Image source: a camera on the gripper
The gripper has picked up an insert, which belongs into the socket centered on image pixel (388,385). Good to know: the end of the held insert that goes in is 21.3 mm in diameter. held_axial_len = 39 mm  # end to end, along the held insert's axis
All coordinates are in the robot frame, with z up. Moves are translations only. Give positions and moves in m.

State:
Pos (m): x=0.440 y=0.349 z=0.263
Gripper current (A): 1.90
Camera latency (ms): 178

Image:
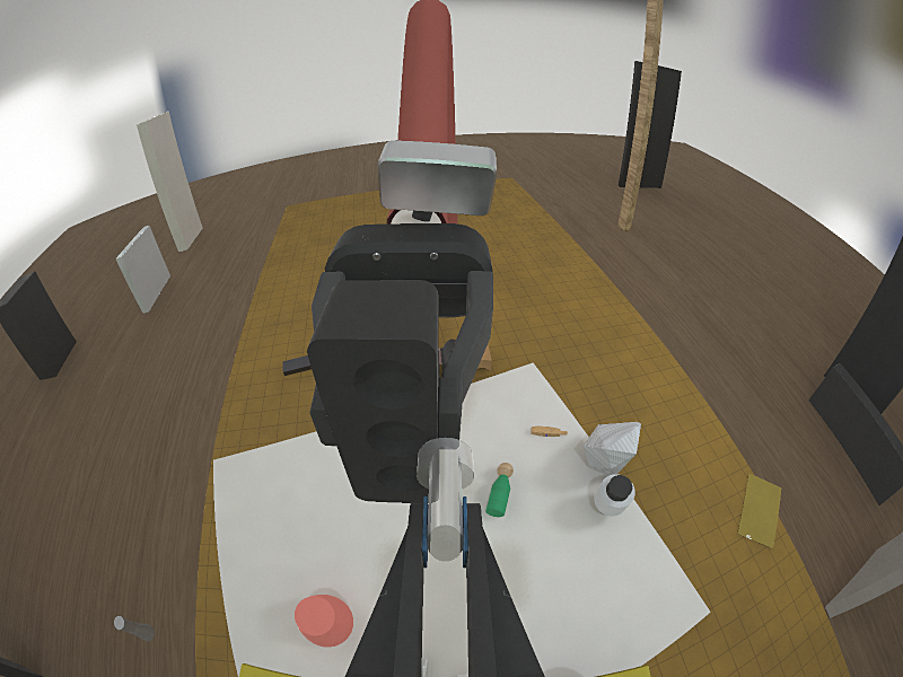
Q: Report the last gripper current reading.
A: 1.90 A
